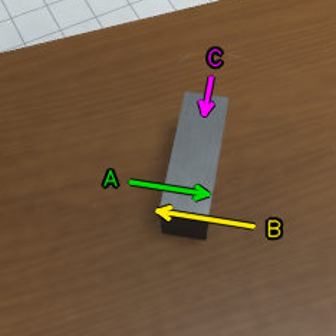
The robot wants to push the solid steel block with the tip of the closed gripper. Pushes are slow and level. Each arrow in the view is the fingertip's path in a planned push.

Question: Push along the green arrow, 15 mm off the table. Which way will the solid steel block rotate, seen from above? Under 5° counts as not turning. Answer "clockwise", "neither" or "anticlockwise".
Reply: anticlockwise
